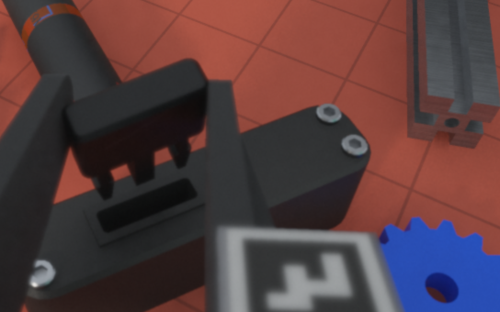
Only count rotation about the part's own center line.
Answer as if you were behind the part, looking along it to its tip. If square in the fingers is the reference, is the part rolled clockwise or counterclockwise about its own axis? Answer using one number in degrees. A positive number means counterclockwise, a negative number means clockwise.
28
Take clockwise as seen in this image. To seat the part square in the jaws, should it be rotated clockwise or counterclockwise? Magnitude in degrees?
28° clockwise
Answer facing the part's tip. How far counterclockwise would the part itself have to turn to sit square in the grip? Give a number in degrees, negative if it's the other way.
28
